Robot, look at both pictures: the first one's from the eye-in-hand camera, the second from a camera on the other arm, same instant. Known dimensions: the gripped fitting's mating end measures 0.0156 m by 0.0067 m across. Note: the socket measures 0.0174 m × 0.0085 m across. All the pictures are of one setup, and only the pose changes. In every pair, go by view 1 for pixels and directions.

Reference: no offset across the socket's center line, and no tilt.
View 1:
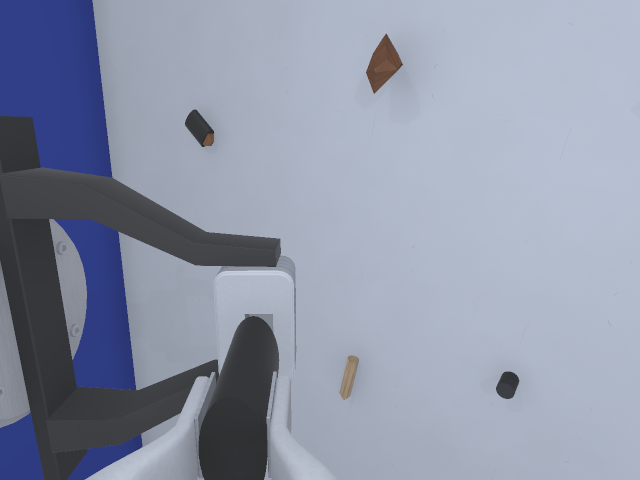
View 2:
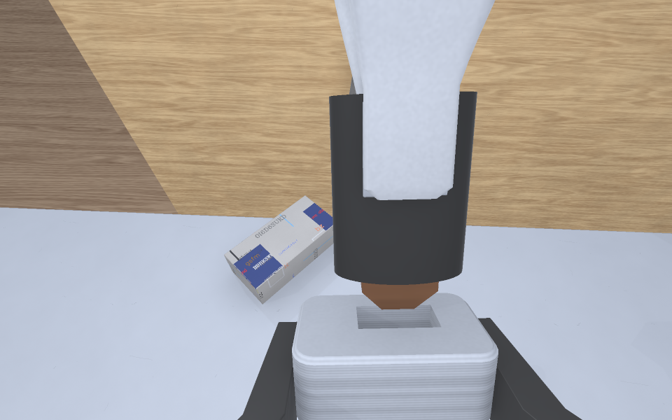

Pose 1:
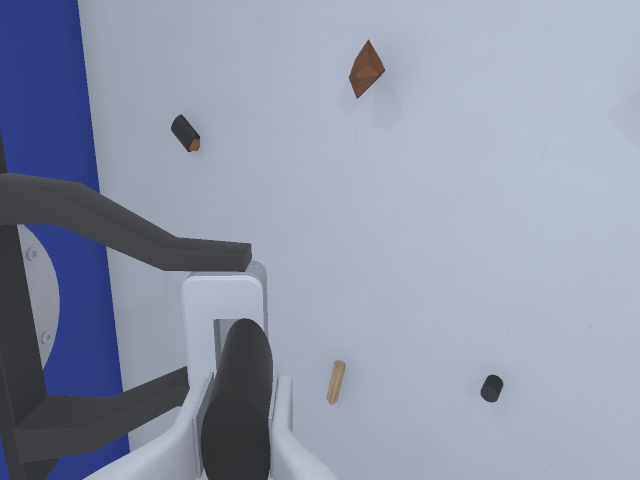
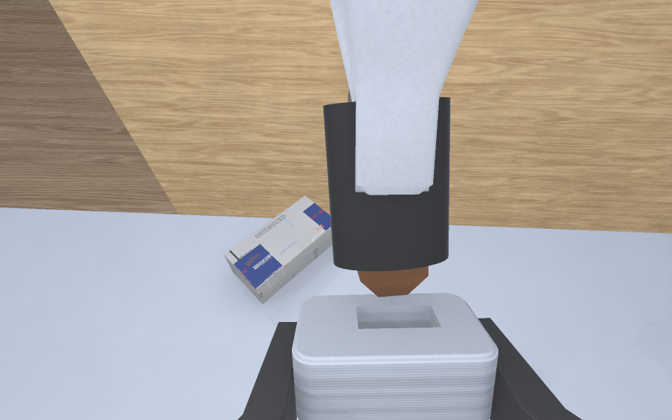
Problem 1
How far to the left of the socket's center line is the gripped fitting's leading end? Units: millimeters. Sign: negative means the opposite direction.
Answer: -6.6
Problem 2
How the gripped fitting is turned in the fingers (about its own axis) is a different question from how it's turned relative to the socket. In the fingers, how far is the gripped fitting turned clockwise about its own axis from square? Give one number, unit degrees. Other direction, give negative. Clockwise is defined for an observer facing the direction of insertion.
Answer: -3.7
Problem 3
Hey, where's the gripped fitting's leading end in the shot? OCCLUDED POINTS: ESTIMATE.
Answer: [250, 348]
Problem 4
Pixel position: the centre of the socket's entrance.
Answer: [228, 345]
